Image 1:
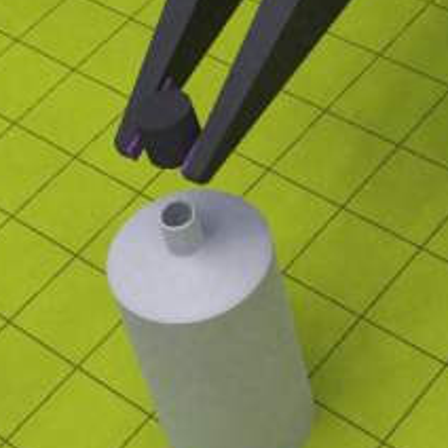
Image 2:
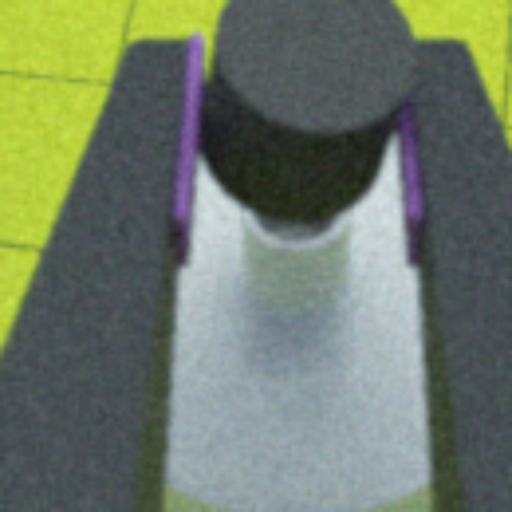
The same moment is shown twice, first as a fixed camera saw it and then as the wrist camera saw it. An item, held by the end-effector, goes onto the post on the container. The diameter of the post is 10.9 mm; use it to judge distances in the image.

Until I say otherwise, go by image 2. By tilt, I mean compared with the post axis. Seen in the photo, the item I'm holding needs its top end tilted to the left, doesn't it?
Yes
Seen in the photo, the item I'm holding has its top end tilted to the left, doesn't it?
No
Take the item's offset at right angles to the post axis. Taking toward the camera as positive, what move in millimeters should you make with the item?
-6.9 mm
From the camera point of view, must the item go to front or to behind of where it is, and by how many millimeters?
To behind, 6.9 mm
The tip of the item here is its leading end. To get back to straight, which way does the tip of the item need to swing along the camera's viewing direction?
Toward the camera
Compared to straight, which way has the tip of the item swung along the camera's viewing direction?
Away from the camera
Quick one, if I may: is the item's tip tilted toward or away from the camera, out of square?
Away
